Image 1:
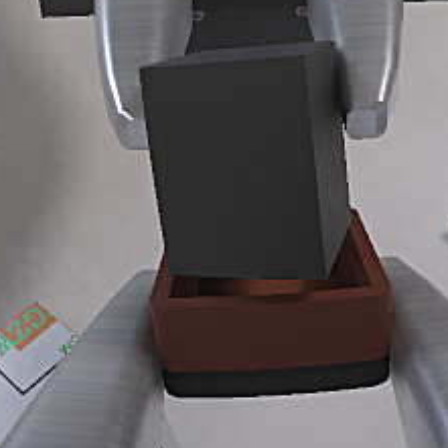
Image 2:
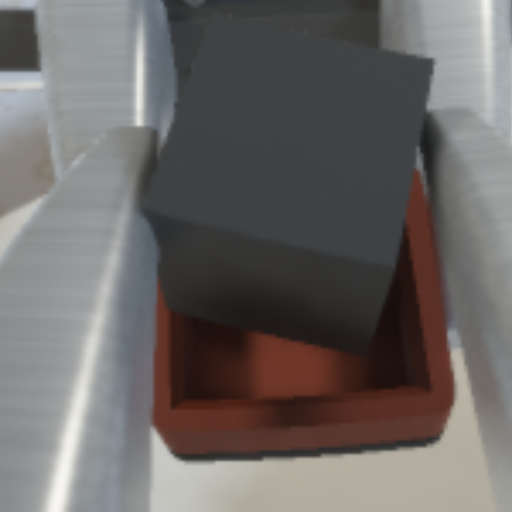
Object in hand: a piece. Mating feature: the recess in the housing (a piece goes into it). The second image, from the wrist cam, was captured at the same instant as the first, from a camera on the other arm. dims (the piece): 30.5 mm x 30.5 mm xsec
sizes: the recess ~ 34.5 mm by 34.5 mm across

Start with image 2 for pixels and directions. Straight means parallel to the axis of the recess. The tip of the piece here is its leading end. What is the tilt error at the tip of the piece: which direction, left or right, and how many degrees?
Left, 3°

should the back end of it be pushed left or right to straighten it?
left

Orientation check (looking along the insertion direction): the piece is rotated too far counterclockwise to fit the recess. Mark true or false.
False

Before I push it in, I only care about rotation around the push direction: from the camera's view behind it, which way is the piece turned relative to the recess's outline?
Clockwise

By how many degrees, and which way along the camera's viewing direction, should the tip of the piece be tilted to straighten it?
3° toward the camera

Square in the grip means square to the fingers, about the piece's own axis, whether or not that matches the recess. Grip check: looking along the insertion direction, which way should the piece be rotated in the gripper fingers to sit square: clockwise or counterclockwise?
Counterclockwise

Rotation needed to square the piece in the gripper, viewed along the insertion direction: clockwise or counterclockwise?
Counterclockwise

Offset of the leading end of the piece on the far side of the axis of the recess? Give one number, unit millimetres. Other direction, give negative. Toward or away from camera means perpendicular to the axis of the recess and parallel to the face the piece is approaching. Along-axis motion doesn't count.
6.2

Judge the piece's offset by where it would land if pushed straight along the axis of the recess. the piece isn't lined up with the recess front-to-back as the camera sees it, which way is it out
back, away from the camera
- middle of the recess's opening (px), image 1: [267, 250]
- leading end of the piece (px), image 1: [267, 247]
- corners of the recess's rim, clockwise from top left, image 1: [194, 223], [336, 215], [360, 282], [179, 292]
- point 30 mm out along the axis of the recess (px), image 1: [259, 117]
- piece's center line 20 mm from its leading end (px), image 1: [255, 154]
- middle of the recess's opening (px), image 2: [292, 291]
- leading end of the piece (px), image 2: [288, 247]
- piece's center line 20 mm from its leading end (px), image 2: [291, 198]
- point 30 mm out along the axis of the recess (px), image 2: [283, 210]
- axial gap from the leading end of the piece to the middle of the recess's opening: 3.8 mm
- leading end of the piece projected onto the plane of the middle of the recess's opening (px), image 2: [289, 257]
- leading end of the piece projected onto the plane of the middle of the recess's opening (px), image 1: [268, 263]
